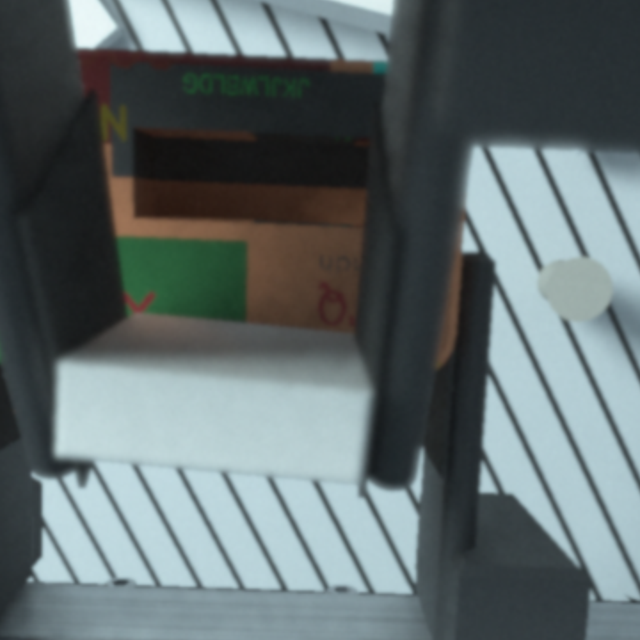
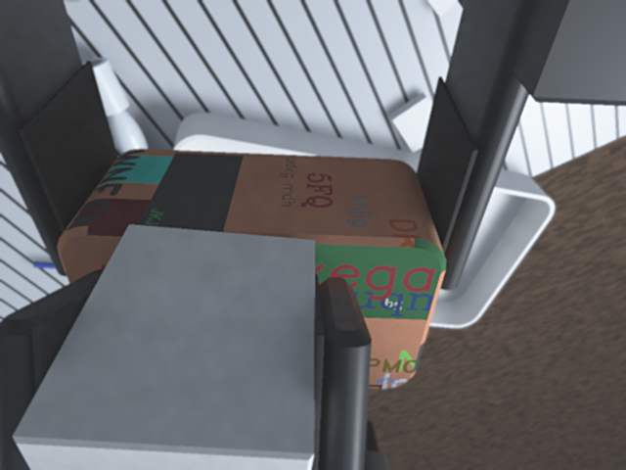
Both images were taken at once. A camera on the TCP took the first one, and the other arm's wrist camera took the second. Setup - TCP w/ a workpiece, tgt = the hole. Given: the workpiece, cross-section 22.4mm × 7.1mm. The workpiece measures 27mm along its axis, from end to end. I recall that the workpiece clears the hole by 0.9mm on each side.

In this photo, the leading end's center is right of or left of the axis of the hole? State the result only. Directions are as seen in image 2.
Left
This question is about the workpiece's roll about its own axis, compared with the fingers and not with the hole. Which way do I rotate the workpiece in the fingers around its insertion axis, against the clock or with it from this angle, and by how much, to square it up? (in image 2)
Against the clock, 3°
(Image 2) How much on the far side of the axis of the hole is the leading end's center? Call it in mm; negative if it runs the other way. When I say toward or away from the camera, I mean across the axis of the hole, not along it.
-17.7
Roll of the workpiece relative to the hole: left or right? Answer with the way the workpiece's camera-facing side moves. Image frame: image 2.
Right
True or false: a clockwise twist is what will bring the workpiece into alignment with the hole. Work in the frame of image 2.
False
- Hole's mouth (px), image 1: (253, 178)
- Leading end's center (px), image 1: (242, 356)
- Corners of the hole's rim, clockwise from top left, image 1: (132, 127), (376, 137), (371, 228), (133, 218)
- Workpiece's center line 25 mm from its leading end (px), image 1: (216, 418)
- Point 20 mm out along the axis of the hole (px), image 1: (236, 172)
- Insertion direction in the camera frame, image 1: [-0.01, -0.22, 0.97]
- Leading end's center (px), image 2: (224, 252)
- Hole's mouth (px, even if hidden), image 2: (229, 341)
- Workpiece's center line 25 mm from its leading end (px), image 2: (175, 445)
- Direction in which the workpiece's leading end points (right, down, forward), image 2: [0.01, -0.61, 0.79]
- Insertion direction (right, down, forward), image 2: [0.01, -0.61, 0.79]
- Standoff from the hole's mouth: 0.8 mm
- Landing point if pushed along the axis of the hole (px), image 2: (225, 249)
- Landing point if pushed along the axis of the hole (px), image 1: (243, 355)
